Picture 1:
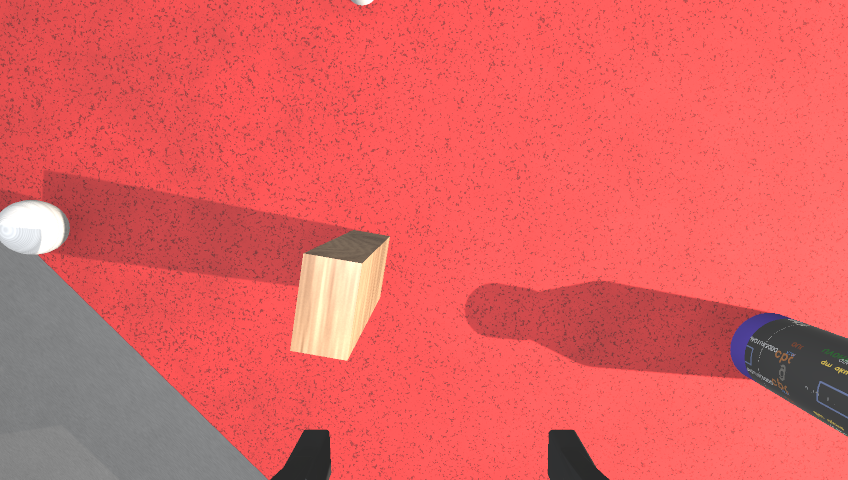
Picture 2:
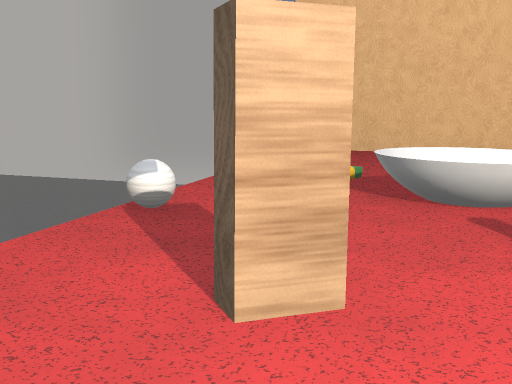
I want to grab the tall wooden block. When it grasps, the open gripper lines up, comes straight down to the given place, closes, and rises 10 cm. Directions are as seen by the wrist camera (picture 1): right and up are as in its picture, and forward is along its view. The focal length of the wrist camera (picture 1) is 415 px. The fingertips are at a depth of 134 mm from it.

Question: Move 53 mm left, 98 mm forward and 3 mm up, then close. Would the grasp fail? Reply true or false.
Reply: true

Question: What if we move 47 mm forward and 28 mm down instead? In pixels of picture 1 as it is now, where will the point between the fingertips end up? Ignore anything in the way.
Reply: [434, 461]
